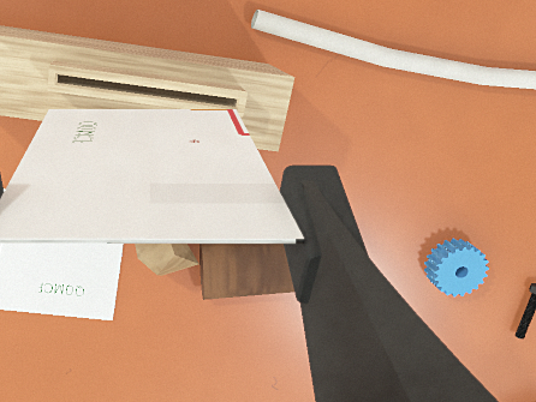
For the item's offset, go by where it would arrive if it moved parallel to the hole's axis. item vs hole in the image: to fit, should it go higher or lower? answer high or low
high
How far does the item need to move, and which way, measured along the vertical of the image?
3.5 mm toward the top
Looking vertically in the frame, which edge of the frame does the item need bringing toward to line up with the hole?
The top edge
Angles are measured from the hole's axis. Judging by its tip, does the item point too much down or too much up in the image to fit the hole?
up
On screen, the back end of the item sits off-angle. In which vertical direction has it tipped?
Down
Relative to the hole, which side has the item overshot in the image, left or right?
Left
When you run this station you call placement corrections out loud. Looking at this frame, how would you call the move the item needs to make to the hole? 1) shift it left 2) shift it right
2
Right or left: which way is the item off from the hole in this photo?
It's off to the left.
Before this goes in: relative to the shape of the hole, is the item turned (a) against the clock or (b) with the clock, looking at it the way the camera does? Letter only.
a
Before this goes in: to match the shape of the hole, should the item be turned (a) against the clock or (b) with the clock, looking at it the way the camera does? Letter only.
b
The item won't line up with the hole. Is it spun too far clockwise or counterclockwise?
It's spun 8° too far counterclockwise.
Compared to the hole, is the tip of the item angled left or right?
Right.
